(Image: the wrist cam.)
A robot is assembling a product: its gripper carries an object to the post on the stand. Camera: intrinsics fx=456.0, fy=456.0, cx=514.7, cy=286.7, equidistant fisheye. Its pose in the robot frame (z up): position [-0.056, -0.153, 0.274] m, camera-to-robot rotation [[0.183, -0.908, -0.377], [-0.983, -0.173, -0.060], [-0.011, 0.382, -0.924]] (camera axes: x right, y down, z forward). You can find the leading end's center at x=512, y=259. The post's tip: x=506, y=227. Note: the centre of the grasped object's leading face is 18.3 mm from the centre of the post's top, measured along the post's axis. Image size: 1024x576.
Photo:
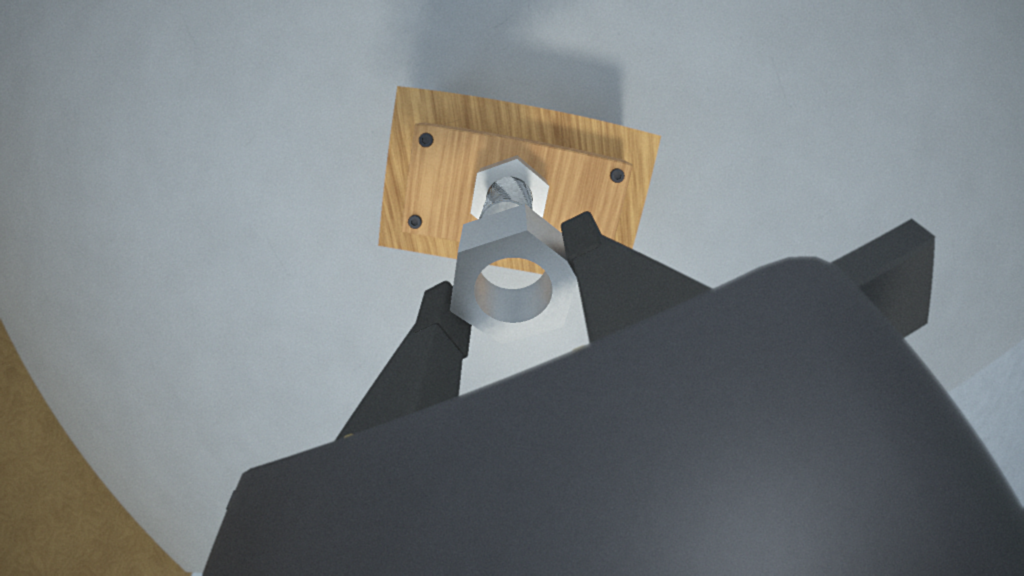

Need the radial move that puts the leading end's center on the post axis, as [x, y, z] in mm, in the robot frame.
[2.5, 2.6, 0.0]
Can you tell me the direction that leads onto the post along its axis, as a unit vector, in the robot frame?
[0.00, 0.00, -1.00]
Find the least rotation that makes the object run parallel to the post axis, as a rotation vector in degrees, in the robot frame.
[-3, 11, 0]
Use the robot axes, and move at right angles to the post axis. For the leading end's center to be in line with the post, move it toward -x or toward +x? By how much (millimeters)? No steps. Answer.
2.5 mm +x
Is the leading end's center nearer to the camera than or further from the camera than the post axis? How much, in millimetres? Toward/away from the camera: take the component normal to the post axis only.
2.8 mm further
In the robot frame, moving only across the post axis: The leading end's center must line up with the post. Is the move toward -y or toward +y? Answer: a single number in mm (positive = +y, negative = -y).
+2.6
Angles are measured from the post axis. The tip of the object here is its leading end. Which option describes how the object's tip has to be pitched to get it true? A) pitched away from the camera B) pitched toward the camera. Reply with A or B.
A
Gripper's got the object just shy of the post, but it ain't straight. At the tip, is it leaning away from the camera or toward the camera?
Toward
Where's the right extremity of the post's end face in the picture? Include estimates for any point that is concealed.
x=532, y=229
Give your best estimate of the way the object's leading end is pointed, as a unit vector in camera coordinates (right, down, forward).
[-0.01, -0.55, 0.83]
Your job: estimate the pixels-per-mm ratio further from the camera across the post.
3.5
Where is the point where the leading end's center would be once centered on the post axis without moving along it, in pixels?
x=503, y=247
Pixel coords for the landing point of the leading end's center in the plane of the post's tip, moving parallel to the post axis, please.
x=513, y=238
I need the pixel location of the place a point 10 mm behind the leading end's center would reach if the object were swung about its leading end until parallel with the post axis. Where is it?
x=512, y=274
